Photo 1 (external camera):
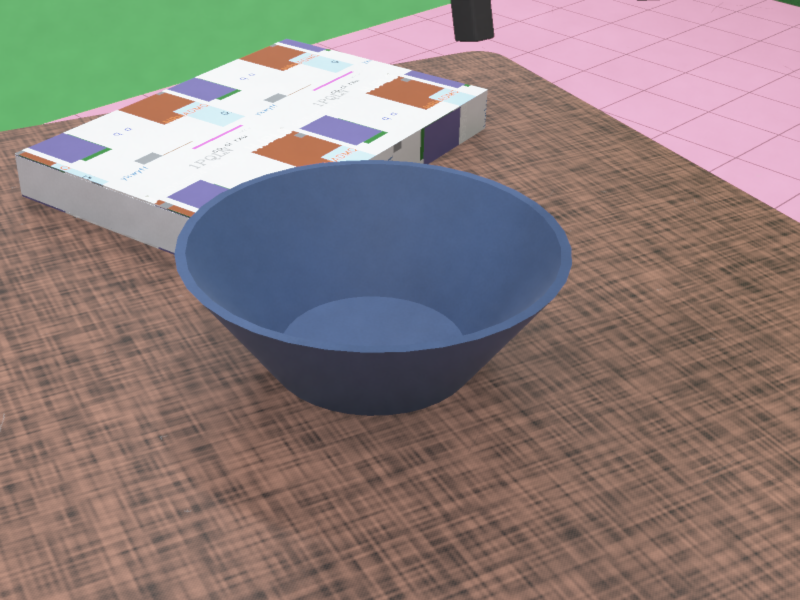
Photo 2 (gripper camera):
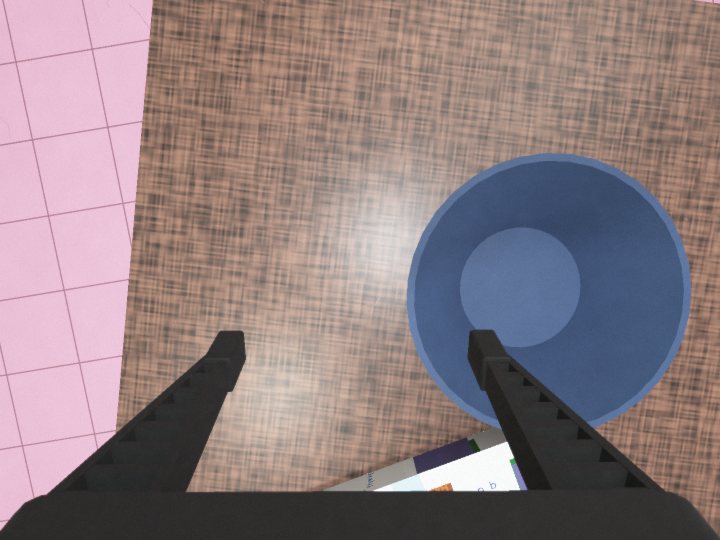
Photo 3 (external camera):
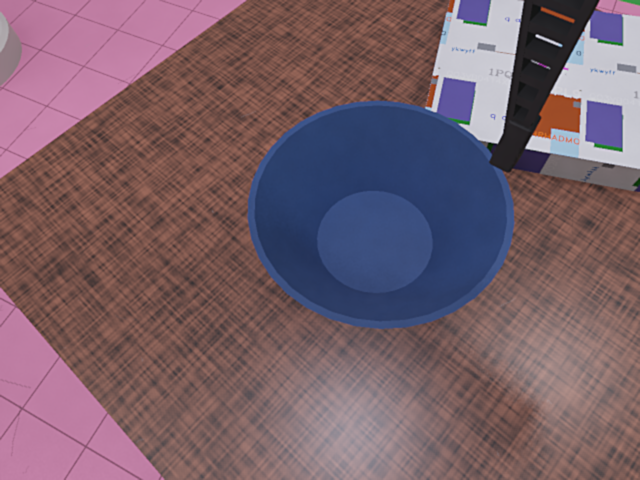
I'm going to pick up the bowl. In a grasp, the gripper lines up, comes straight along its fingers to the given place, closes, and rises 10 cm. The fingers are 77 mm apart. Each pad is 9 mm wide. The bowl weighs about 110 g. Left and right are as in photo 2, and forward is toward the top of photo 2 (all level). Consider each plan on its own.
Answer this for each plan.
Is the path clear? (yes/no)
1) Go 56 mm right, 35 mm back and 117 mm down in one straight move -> no
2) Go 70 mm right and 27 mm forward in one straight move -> yes
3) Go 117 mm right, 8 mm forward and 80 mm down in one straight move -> no
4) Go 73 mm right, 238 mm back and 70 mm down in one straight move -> yes
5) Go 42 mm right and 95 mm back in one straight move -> yes
